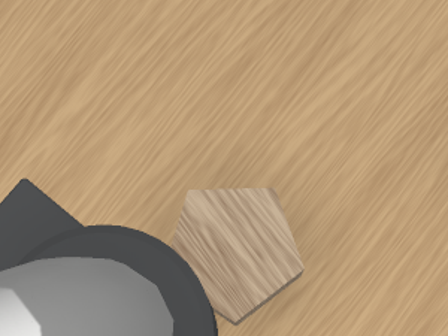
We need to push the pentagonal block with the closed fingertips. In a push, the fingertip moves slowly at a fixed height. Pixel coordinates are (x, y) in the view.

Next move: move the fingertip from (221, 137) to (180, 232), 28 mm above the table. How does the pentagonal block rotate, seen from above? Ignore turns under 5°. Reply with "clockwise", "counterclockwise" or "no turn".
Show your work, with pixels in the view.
In the view, it goes mostly down.
The center of mass is at (233, 252).
The push's line passes left of the center of mass.
Pushing down, left of the center of mass, turns it counterclockwise.
Answer: counterclockwise
